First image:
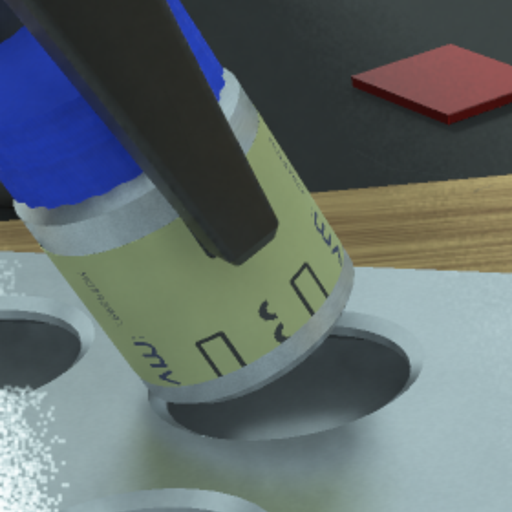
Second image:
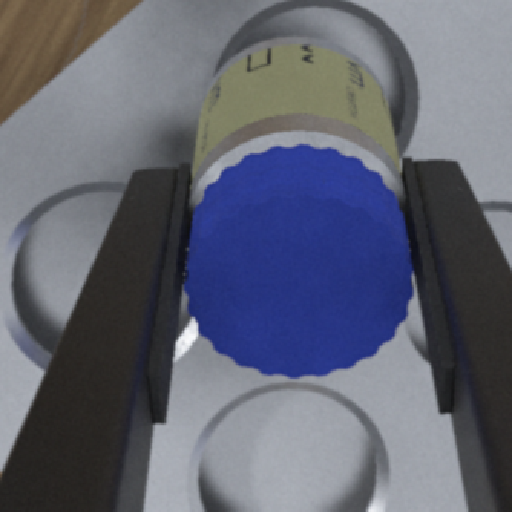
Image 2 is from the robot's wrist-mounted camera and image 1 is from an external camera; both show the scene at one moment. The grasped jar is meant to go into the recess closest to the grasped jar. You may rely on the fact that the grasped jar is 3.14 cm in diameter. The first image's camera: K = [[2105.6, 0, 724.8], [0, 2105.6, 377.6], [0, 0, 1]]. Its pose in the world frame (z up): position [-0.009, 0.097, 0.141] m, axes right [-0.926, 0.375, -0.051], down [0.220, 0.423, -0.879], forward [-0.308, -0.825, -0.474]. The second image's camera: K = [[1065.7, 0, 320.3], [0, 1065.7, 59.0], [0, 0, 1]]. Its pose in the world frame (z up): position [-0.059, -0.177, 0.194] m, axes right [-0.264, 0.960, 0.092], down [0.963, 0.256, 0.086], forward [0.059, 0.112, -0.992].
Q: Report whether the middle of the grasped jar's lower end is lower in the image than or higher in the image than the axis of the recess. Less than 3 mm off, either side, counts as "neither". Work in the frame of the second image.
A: neither
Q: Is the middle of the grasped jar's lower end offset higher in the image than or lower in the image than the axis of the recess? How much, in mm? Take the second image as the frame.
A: lower, 1.8 mm
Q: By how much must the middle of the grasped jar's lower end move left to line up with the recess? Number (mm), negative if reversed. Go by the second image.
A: -3.9
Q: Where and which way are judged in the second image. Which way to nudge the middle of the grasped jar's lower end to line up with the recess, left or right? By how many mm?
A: right, 3.9 mm
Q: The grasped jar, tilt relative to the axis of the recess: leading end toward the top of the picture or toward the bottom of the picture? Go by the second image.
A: up
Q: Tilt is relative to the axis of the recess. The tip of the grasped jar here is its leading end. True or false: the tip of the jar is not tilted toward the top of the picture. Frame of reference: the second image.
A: False
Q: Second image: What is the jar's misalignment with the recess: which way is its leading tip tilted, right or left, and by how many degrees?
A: Right, 3.0 degrees
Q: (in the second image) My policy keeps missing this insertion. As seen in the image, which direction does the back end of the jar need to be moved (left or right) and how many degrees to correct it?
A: Right, 3.0 degrees
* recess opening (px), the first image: (287,371)
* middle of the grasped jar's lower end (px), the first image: (255,330)
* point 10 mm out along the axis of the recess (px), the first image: (275,304)
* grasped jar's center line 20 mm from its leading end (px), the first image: (176,216)
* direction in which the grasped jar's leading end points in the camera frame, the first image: [0.37, 0.72, 0.59]
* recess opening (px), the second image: (315,101)
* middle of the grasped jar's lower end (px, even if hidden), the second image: (295,115)
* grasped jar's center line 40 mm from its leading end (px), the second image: (298,262)
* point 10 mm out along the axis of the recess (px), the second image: (321,108)
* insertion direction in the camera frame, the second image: [-0.09, -0.09, 0.99]
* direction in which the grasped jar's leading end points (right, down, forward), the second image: [-0.03, -0.45, 0.89]
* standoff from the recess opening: 5.2 mm
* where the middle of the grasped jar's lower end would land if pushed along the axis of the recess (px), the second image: (293,111)
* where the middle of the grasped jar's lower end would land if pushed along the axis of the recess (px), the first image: (261,365)
